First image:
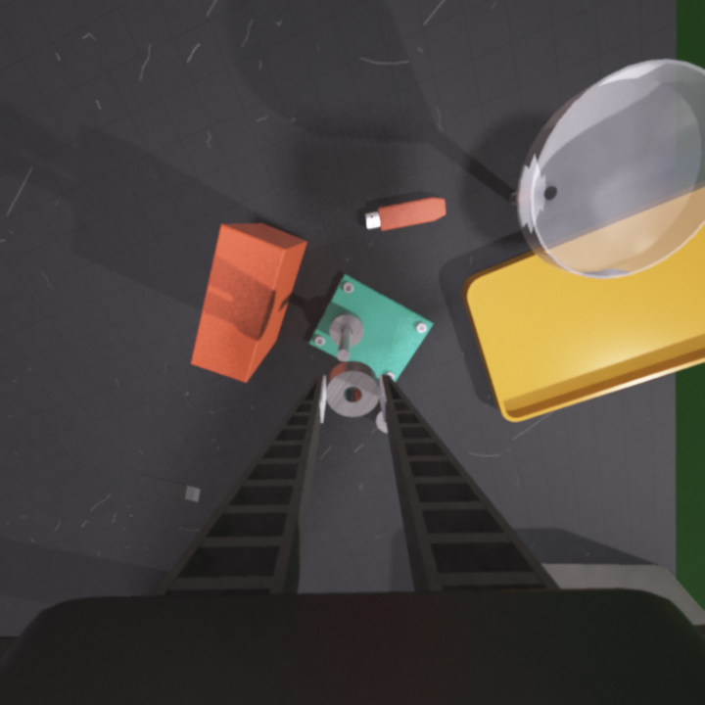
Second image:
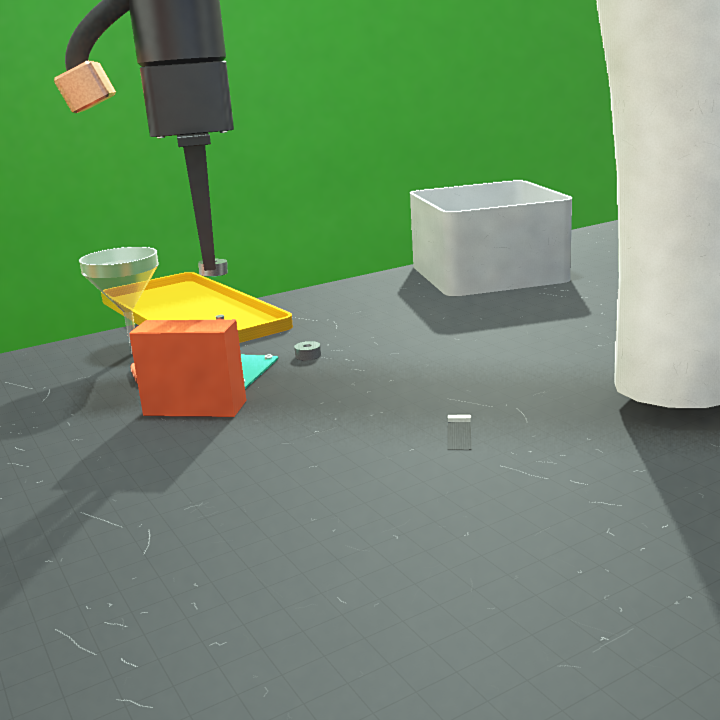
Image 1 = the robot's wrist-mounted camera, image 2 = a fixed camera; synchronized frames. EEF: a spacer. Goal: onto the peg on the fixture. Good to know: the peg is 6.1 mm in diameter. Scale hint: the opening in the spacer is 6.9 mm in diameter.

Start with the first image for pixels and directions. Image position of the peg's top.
(343, 355)
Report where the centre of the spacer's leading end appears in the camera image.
(352, 383)
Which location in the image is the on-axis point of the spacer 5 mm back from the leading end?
(352, 389)
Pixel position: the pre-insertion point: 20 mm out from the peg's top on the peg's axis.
(341, 373)
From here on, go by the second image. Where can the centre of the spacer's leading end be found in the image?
(213, 273)
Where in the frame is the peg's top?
(219, 315)
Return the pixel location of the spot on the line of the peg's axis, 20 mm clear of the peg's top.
(216, 288)
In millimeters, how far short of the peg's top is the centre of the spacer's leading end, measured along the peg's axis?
29 mm
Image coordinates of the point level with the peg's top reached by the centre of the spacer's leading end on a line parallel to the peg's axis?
(218, 314)
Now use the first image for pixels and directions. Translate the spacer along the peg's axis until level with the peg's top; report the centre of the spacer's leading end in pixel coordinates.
(354, 354)
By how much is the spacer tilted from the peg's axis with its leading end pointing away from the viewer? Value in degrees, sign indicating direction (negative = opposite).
-3
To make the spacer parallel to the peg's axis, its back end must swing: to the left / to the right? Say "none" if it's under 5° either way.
none
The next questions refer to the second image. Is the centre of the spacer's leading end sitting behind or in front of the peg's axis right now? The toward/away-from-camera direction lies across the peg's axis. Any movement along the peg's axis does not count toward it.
behind
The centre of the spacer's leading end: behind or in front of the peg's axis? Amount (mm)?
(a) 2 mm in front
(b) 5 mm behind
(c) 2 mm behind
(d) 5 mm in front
b
